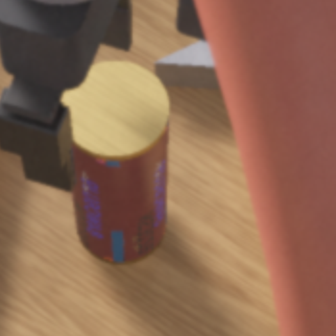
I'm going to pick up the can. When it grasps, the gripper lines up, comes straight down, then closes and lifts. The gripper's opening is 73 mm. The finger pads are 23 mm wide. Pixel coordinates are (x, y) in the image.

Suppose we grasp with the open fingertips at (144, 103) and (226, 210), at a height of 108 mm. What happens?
A finger hits the can on the way in.
